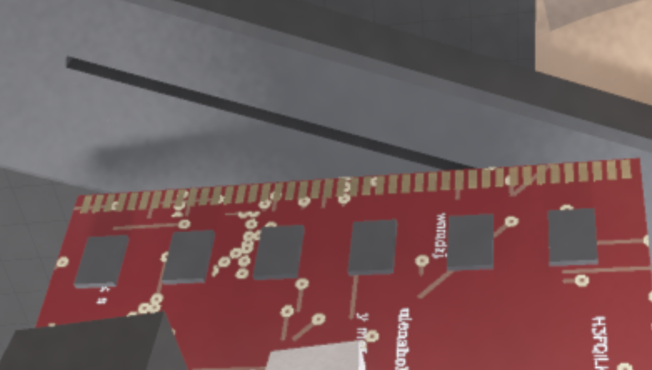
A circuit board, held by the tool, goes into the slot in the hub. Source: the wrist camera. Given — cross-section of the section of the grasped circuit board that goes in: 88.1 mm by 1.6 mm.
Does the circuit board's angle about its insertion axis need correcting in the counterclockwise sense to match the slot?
No.
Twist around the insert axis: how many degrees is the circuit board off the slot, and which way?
25.6°, counterclockwise
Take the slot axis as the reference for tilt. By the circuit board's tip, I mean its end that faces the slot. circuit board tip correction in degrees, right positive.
-2.0
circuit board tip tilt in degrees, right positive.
2.0
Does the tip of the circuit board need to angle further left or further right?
Further left
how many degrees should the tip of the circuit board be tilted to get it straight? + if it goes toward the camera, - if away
-19.2°
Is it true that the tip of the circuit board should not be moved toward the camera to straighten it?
Yes
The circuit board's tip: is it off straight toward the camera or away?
Toward, by 19.2°.
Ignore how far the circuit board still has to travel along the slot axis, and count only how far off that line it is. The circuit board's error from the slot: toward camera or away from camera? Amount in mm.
Toward camera, 0.6 mm.
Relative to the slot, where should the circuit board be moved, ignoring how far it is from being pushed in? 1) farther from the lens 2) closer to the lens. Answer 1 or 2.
1
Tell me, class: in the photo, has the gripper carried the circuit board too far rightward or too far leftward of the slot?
It has carried it too far rightward.
